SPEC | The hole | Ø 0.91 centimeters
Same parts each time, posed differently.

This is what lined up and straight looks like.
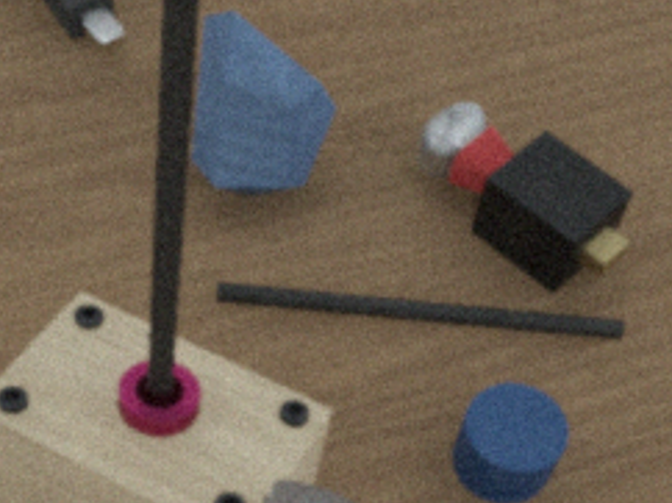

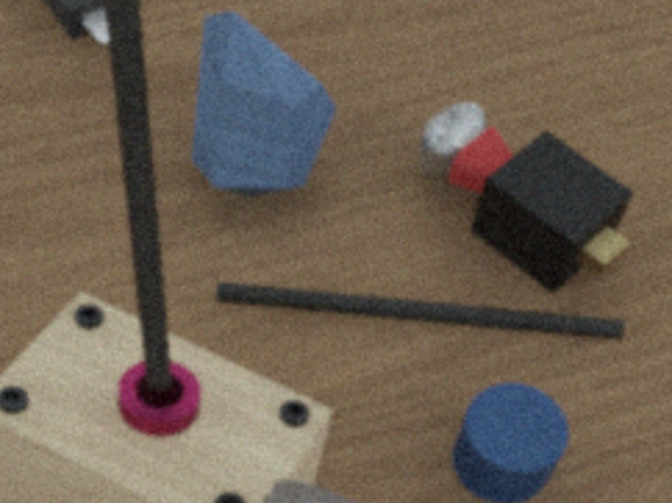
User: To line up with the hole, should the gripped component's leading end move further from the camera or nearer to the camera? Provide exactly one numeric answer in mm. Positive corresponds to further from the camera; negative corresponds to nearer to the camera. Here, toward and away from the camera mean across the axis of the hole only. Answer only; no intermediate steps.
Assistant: 0.1
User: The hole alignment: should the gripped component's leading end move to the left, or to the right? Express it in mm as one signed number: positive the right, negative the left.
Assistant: 0.2

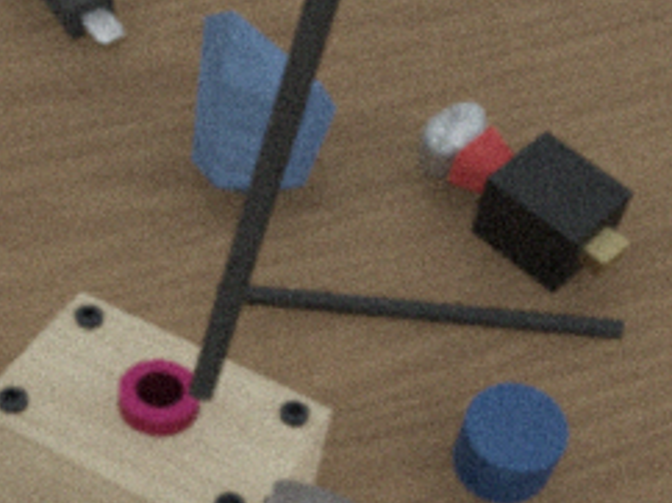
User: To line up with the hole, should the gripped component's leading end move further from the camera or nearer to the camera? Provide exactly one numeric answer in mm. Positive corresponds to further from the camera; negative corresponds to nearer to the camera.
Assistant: 4.8
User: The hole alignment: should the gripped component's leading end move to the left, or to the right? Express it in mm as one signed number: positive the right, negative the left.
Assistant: -7.3
